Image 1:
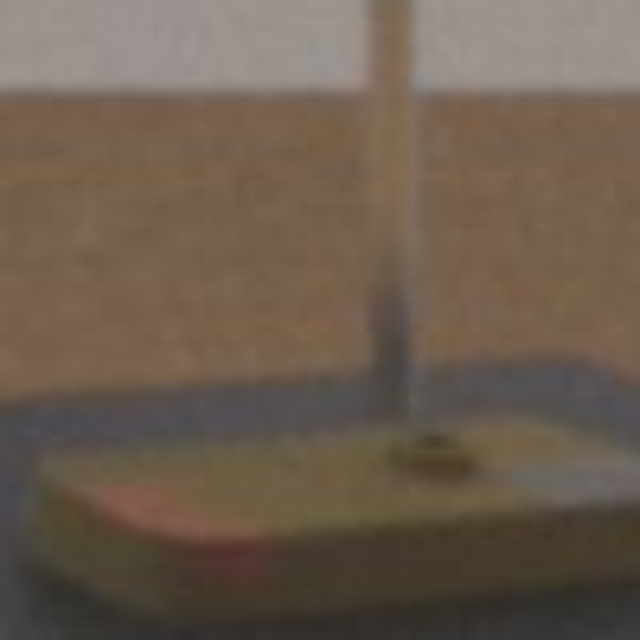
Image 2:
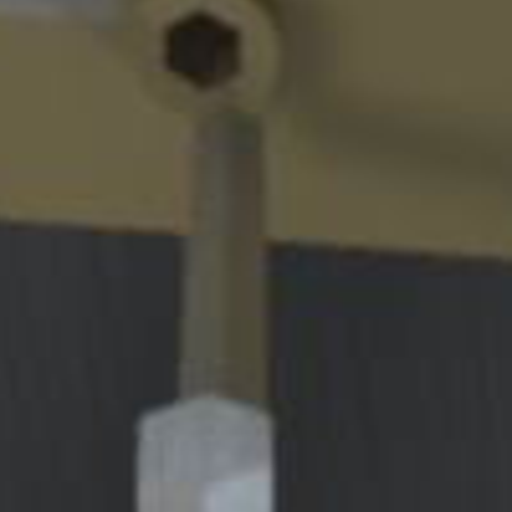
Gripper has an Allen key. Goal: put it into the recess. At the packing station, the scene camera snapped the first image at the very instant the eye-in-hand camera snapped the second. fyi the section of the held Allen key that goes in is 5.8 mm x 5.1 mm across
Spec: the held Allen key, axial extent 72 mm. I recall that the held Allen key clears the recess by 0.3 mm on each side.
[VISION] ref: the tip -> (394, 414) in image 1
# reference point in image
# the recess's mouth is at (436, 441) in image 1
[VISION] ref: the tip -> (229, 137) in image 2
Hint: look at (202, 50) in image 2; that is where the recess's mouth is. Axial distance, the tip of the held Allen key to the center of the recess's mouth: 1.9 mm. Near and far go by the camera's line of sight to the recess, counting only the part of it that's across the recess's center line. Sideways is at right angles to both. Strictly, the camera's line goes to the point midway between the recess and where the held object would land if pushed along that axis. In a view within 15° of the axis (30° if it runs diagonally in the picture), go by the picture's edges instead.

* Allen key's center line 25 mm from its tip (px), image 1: (392, 222)
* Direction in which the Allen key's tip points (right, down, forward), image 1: [0.09, 0.90, 0.44]
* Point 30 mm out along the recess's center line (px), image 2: (100, 265)
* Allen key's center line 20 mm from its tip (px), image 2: (226, 289)
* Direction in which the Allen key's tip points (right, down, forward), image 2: [0.00, -0.31, 0.95]
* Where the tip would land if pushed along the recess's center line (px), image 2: (234, 126)
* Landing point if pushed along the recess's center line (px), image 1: (391, 429)

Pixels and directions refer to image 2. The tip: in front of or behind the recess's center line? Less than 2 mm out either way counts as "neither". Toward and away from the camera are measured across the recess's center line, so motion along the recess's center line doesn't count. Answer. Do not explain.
Behind

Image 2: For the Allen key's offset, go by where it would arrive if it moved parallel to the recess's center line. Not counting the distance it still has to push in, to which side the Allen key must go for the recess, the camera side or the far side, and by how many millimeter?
To the camera side, 4.6 mm.

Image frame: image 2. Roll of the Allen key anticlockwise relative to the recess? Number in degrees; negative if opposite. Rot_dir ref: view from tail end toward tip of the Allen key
-1

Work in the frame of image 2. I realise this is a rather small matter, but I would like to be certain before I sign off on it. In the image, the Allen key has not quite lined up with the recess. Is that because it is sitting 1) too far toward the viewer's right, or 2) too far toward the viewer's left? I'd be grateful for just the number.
1

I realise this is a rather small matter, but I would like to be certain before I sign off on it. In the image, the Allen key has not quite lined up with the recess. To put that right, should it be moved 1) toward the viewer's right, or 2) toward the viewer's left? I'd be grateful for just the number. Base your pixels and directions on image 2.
2

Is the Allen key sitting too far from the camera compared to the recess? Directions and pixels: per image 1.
Yes

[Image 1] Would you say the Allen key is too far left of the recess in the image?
Yes

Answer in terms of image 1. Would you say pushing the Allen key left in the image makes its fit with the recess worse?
Yes
